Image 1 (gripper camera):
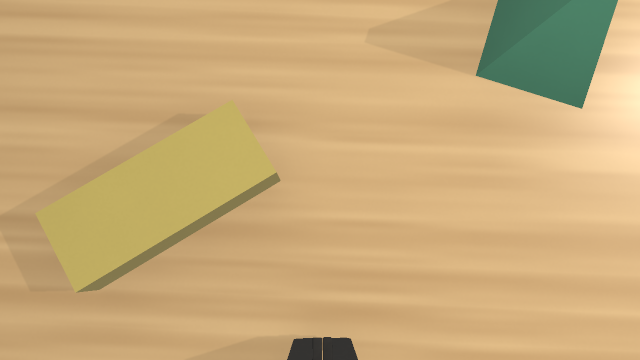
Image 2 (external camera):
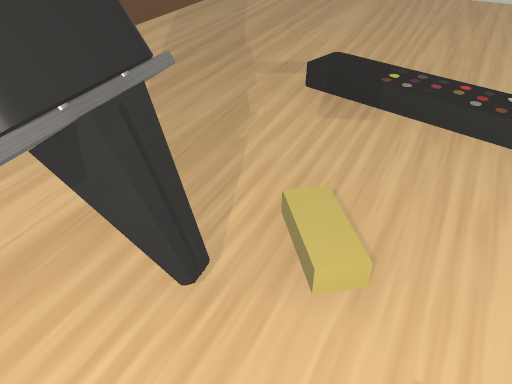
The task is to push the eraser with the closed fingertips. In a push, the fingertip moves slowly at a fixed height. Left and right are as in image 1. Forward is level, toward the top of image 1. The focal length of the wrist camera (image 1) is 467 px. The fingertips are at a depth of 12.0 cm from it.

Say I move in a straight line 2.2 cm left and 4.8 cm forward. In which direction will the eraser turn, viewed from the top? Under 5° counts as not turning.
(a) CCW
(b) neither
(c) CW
a

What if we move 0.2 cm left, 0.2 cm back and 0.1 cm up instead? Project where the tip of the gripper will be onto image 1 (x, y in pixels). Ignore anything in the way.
[313, 354]

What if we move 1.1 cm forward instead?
[322, 303]
